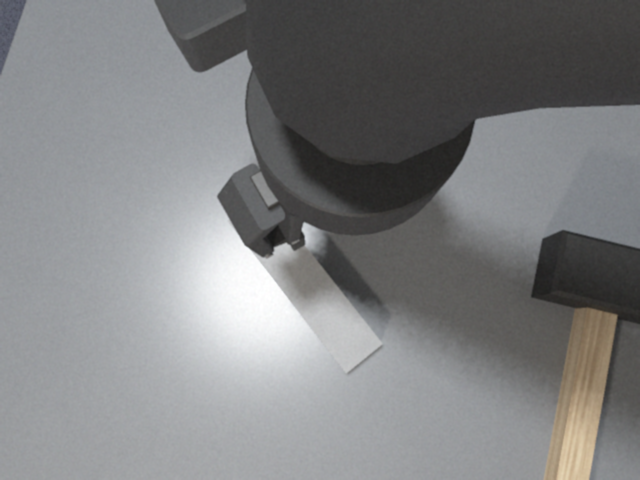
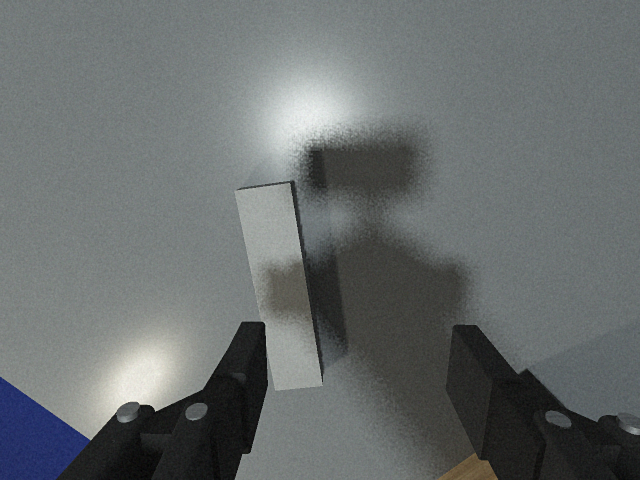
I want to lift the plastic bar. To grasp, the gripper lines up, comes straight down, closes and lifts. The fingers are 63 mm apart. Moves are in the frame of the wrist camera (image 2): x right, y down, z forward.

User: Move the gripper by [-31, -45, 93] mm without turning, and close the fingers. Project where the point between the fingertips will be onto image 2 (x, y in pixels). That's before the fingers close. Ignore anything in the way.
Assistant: [290, 232]

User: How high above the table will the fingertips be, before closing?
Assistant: 16 mm

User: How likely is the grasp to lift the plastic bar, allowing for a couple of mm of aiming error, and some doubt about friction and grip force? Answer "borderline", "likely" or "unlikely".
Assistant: borderline
